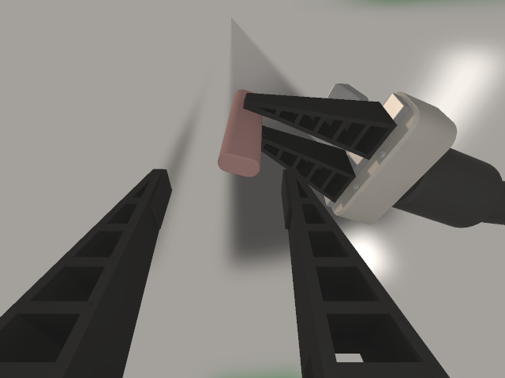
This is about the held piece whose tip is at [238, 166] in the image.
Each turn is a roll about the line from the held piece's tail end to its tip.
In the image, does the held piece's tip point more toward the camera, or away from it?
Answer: Toward
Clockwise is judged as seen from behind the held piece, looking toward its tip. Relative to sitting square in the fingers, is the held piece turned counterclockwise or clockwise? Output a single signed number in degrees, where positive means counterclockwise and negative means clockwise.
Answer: -6
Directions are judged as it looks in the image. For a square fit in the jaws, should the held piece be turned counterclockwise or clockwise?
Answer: Clockwise
